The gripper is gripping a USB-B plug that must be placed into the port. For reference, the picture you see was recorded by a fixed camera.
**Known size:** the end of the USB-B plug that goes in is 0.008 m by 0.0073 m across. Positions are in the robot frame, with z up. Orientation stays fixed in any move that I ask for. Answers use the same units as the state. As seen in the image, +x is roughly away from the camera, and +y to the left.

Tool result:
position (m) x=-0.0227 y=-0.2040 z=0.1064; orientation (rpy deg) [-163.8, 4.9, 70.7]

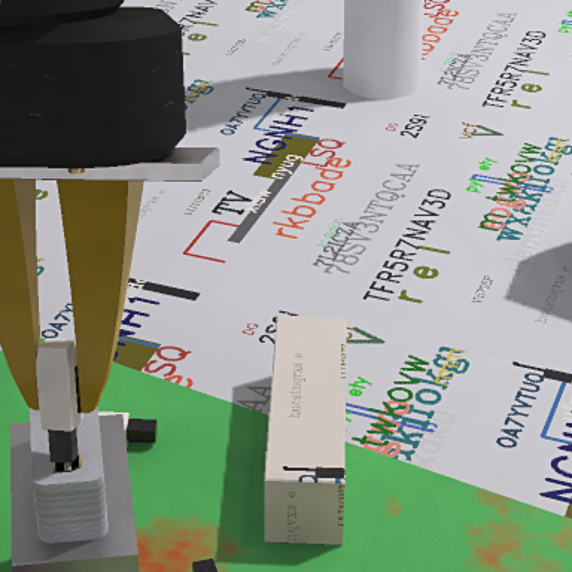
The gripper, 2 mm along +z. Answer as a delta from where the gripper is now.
x=0.0000 y=0.0000 z=0.0020
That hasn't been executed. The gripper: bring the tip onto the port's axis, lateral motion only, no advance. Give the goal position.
x=-0.0229 y=-0.2046 z=0.1064
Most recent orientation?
[-163.8, 4.9, 70.7]
